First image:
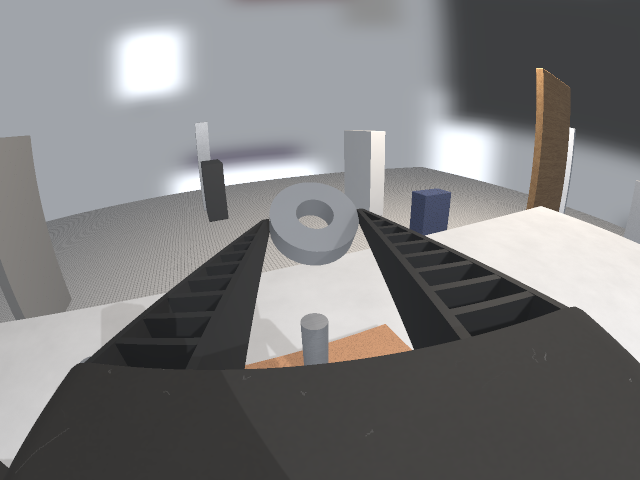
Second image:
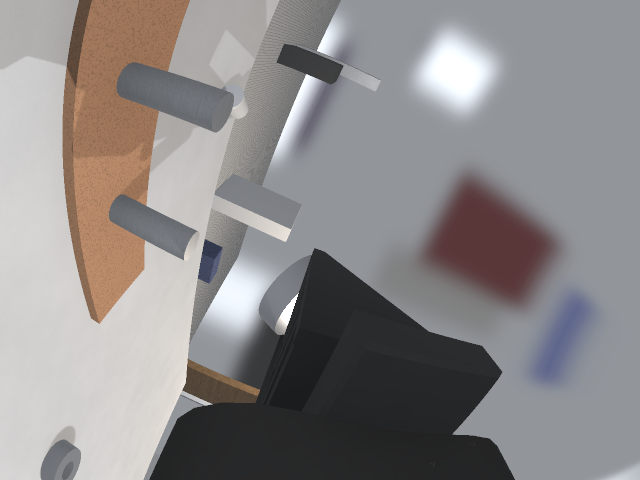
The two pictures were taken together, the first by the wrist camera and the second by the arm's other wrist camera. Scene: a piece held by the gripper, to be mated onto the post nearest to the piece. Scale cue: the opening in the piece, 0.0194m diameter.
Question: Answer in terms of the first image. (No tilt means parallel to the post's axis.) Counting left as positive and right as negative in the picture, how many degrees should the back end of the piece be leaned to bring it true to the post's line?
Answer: 8°
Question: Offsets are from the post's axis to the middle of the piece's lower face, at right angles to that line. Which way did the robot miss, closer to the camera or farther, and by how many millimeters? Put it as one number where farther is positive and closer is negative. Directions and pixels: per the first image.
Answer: +7 mm
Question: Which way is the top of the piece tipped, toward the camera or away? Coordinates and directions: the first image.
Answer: toward
